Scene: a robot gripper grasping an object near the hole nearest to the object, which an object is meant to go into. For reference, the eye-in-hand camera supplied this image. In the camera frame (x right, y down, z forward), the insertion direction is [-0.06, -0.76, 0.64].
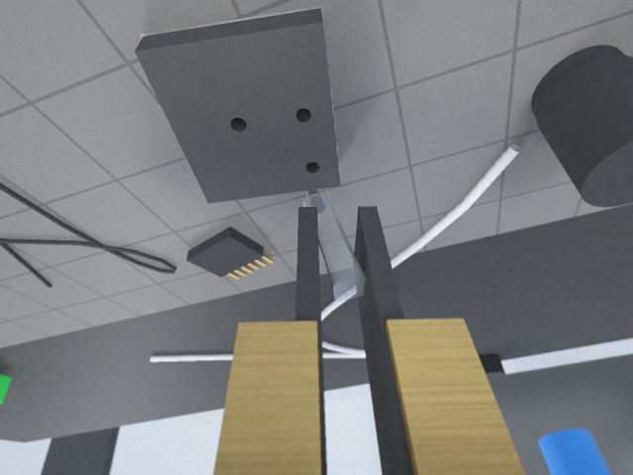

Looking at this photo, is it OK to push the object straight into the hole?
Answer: Not yet. Tilt the object's rear end 10° left and 9° away from the camera, pivoting on its tip. Move the object 0.5 mm right and 3.4 mm toward the camera. Then guide it straight in.

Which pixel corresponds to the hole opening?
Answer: [312, 167]

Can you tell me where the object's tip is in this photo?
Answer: [312, 192]

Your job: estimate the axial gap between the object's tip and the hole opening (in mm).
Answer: 9.4

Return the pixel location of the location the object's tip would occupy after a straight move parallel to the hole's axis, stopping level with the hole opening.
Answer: [311, 175]

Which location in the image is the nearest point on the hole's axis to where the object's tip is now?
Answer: [313, 185]
